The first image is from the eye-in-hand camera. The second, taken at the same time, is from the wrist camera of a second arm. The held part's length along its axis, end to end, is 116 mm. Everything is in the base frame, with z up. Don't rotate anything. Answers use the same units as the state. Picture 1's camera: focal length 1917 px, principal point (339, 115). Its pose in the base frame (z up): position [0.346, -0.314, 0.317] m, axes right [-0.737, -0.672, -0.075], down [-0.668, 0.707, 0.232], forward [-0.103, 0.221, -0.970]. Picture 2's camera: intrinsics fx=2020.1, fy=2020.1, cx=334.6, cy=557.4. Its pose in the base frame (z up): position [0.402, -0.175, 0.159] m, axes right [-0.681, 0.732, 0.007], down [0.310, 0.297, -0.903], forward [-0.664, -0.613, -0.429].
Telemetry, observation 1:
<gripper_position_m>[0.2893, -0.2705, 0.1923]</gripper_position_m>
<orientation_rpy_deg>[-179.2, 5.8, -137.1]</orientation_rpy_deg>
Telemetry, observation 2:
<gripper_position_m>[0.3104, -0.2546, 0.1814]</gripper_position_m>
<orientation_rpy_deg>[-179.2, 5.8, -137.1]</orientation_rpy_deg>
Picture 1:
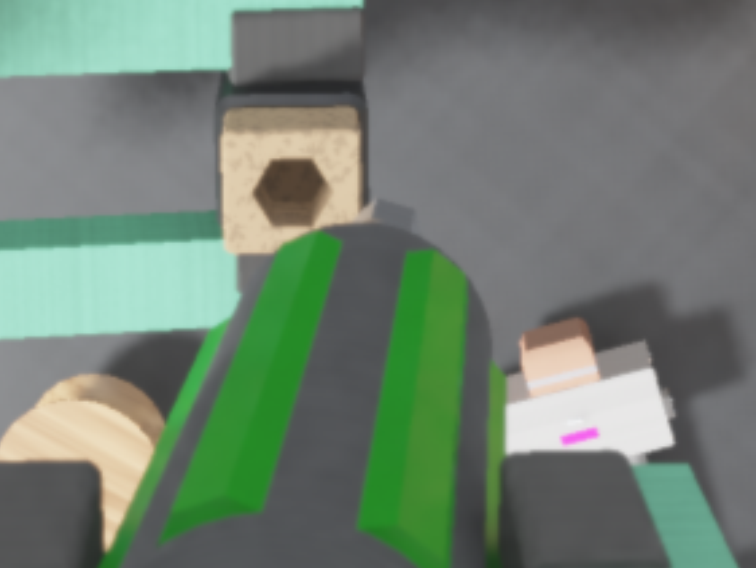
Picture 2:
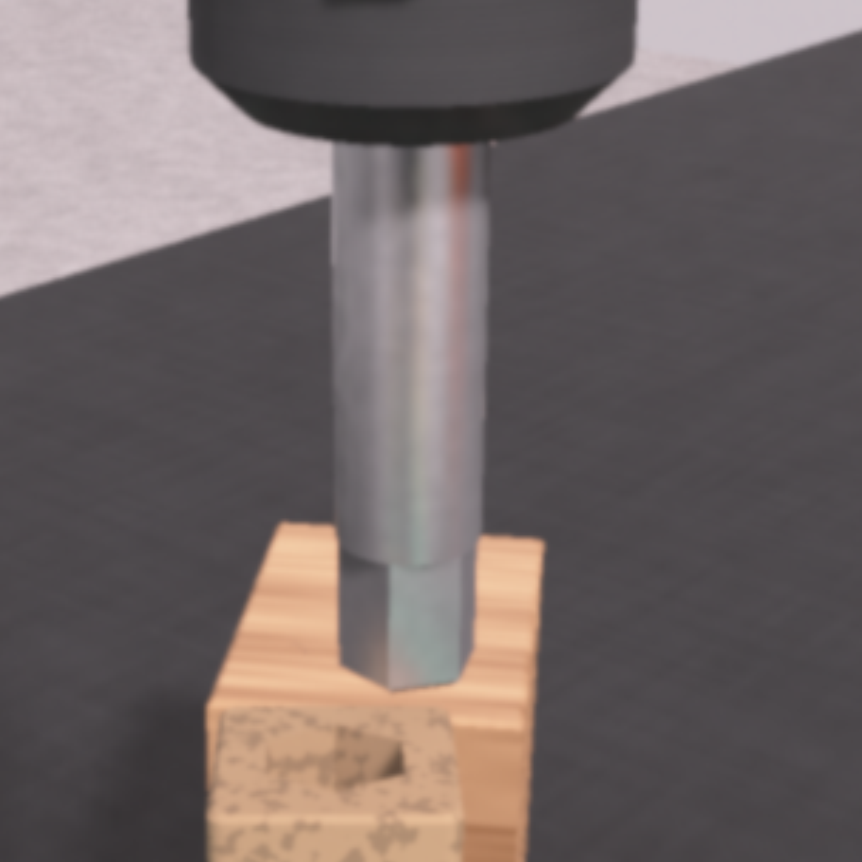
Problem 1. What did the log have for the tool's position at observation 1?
[0.2893, -0.2705, 0.1923]
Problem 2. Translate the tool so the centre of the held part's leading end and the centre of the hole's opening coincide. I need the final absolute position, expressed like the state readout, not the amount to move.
[0.3223, -0.2504, 0.1808]
